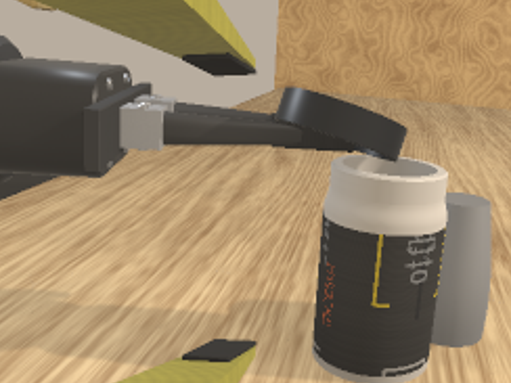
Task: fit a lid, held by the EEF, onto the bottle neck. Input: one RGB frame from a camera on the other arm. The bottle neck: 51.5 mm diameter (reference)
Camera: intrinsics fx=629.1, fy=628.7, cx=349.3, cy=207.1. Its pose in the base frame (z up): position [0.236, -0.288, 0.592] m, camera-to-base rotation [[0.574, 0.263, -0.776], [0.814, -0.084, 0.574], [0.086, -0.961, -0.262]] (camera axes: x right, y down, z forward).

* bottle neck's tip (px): (389, 165)
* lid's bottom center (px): (335, 141)
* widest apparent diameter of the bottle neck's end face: 112 px
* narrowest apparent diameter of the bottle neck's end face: 22 px
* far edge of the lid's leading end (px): (335, 144)
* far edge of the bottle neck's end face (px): (388, 155)
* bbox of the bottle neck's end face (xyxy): [334, 154, 445, 178]
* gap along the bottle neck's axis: 9 mm
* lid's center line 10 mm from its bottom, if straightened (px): (337, 118)
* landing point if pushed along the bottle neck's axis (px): (334, 161)
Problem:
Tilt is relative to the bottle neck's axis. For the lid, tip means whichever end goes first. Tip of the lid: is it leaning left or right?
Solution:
Left.
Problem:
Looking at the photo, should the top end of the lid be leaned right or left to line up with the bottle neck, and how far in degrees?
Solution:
Left, 14°
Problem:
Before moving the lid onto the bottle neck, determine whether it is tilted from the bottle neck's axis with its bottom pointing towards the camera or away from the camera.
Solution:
towards
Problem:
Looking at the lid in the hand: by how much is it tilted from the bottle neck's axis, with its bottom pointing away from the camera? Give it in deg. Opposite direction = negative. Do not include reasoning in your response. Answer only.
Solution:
-13
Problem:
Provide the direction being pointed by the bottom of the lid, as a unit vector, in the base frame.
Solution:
[0.03, -0.32, -0.95]
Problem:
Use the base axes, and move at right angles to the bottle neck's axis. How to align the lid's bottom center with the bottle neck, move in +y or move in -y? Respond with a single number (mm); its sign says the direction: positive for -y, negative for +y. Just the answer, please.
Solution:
-21
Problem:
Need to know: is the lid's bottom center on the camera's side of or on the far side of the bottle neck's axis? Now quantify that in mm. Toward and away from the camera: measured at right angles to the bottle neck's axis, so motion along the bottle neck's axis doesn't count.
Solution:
Hard to tell from this view: probably between 7 mm to the camera's side and 13 mm to the far side. I'd look again from closer, or from another side.
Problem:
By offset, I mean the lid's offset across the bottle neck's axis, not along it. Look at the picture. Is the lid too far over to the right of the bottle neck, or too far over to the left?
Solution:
left
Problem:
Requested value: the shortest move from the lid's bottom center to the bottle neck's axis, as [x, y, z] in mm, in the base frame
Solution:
[12.7, 21.1, 0.0]
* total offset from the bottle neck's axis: 25 mm
